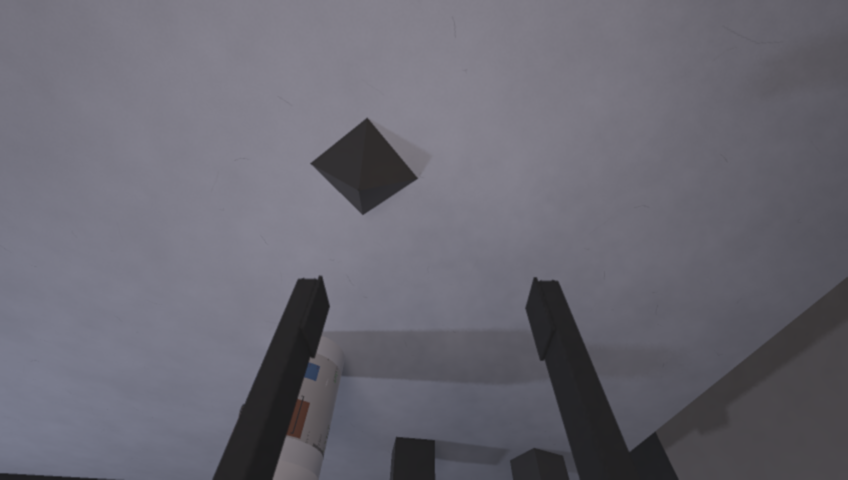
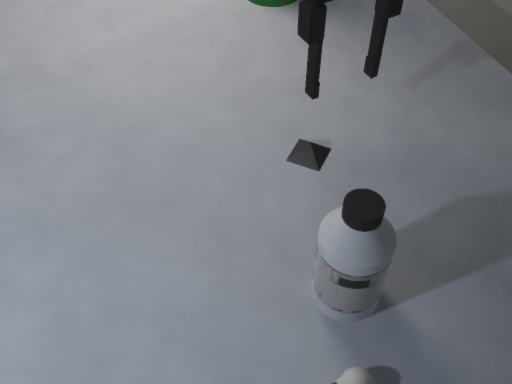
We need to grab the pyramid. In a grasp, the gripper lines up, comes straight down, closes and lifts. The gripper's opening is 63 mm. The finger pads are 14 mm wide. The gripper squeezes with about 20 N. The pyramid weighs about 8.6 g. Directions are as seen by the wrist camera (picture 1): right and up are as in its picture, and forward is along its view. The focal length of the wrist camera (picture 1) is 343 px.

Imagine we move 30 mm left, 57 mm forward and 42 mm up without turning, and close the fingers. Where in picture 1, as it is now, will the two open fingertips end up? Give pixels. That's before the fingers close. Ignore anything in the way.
(298, 185) and (429, 185)

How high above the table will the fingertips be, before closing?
11 mm

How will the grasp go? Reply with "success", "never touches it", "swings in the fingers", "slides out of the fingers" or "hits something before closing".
slides out of the fingers

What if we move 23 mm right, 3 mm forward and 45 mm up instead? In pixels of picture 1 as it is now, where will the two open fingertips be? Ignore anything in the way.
(402, 151) and (599, 151)

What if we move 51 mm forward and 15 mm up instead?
(358, 242) and (494, 243)

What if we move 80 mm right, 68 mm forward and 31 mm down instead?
(520, 330) and (644, 332)

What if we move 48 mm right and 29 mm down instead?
(479, 384) and (682, 386)

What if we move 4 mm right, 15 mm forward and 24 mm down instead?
(349, 353) and (527, 355)

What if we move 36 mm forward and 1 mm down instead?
(351, 281) and (502, 283)

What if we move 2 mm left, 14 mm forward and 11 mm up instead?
(330, 253) and (510, 254)
